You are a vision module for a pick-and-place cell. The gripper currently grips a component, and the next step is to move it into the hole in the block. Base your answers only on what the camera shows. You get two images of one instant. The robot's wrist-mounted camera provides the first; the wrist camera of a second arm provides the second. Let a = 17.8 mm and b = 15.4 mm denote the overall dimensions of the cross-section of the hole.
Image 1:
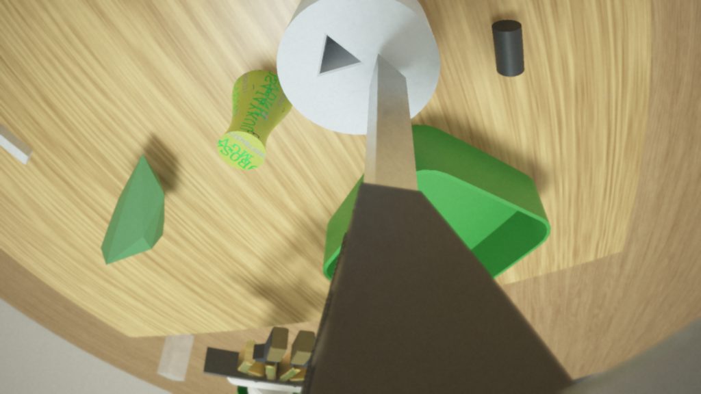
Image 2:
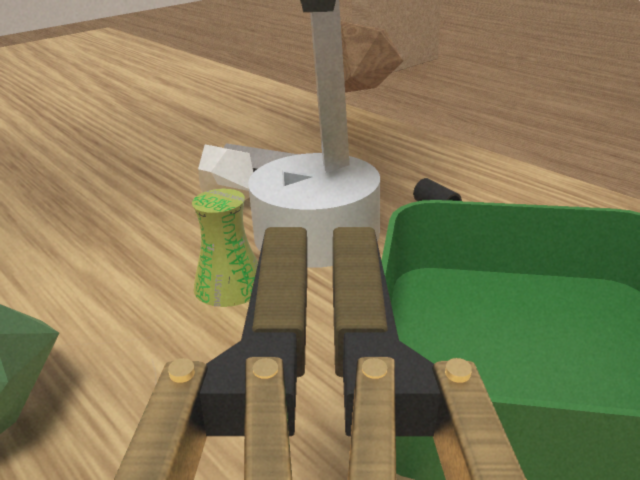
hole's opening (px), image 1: (335, 57)
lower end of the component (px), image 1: (384, 72)
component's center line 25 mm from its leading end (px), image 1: (384, 105)
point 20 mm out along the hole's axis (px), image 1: (331, 83)
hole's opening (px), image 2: (294, 177)
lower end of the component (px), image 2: (332, 166)
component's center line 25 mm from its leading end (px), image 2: (328, 118)
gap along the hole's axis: 4 mm
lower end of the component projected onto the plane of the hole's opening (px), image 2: (332, 174)
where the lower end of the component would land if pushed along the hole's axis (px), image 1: (384, 67)

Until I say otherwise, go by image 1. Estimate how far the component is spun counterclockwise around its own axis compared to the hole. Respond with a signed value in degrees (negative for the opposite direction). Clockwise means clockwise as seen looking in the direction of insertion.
+0.5

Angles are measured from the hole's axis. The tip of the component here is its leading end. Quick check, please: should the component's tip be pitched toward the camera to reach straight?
Yes

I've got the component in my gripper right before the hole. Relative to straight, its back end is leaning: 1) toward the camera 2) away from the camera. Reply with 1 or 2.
1

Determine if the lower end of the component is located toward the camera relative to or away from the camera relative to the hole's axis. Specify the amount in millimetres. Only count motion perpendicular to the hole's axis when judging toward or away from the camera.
4 mm away

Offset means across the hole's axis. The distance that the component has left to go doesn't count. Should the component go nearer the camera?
Yes
